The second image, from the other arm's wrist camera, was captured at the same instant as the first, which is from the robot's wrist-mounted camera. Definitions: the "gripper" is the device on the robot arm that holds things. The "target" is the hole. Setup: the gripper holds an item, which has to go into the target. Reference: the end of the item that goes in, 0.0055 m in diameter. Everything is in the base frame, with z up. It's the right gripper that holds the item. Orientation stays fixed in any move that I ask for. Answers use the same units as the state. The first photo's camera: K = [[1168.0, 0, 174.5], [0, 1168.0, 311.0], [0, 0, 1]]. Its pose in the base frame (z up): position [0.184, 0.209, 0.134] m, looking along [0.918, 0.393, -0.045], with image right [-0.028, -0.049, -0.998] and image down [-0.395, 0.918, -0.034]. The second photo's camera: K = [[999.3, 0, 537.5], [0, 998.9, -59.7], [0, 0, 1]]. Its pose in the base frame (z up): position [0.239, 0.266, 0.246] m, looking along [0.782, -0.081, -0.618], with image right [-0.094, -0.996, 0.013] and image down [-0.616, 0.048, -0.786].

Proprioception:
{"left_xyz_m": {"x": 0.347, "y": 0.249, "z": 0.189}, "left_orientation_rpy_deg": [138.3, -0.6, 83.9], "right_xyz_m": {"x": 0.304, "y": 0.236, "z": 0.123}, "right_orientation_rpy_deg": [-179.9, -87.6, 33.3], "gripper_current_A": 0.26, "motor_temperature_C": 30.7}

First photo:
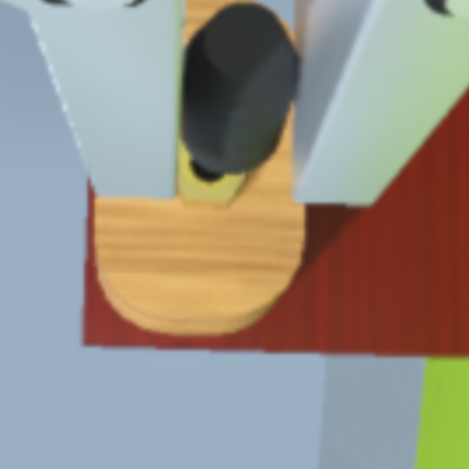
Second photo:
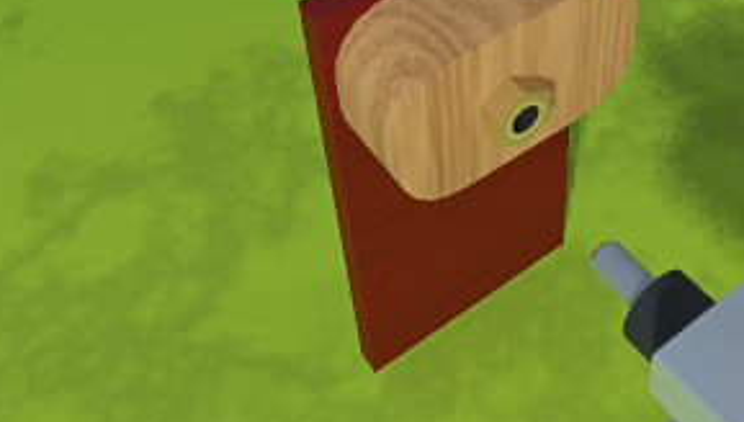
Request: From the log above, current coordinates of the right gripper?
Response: {"x": 0.304, "y": 0.236, "z": 0.123}
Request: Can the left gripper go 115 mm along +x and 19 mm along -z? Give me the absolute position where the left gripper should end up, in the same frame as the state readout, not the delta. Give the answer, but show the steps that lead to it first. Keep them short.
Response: Now at {"x": 0.347, "y": 0.249, "z": 0.189}
Move by {"x": 0.115, "y": 0.000, "z": -0.019}
x: 0.347 + 0.115 = 0.462
y: 0.249 + 0.000 = 0.249
z: 0.189 - 0.019 = 0.170
Final answer: {"x": 0.462, "y": 0.249, "z": 0.170}
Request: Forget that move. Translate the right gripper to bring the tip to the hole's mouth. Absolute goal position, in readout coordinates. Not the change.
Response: {"x": 0.330, "y": 0.245, "z": 0.123}
